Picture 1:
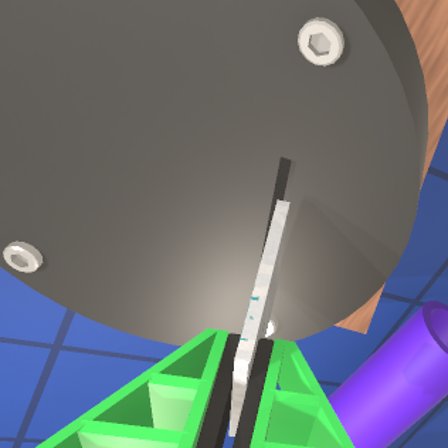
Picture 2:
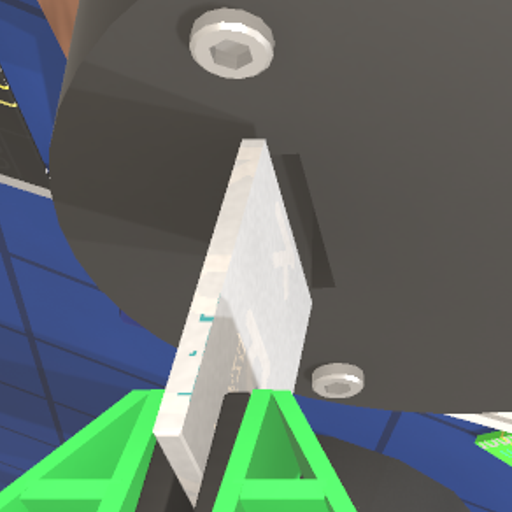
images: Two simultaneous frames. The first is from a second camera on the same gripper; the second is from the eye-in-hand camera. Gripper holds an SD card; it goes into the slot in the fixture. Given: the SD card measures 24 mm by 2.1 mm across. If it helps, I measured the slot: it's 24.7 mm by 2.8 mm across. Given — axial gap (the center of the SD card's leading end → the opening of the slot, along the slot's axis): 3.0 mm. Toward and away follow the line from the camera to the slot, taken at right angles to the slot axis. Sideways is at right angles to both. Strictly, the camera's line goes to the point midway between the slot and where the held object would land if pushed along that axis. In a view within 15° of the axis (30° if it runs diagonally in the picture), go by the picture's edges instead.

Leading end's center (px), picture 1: (277, 246)
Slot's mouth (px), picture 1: (277, 215)
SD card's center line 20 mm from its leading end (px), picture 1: (255, 336)
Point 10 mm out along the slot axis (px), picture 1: (261, 247)
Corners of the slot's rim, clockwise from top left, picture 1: (280, 156), (296, 161), (274, 266), (260, 261)
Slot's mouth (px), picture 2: (305, 227)
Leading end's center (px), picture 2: (280, 226)
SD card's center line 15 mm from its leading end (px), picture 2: (250, 345)
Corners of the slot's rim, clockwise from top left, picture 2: (269, 155), (299, 153), (335, 287), (311, 288)
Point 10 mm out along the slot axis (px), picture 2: (302, 308)
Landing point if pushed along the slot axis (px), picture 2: (281, 202)
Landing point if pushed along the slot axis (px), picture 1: (281, 236)
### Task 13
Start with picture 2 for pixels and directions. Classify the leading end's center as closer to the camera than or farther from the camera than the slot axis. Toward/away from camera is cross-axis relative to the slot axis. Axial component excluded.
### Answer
Closer
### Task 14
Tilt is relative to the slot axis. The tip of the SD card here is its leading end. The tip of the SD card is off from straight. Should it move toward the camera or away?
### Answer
toward
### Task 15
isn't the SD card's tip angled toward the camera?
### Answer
no
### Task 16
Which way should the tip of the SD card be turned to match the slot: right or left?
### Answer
Left
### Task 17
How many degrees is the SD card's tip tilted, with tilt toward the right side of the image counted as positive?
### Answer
8°
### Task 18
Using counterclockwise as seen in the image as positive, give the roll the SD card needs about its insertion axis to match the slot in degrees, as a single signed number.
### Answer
-2
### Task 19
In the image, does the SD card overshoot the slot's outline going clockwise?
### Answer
No.
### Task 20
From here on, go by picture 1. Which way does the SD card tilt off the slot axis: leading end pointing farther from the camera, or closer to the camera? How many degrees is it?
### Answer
7° closer
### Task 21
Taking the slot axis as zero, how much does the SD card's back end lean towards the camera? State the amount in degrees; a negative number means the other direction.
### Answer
-7
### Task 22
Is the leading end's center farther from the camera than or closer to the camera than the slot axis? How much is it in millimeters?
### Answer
4.3 mm farther
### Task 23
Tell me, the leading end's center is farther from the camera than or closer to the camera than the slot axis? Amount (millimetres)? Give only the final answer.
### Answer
4.3 mm farther
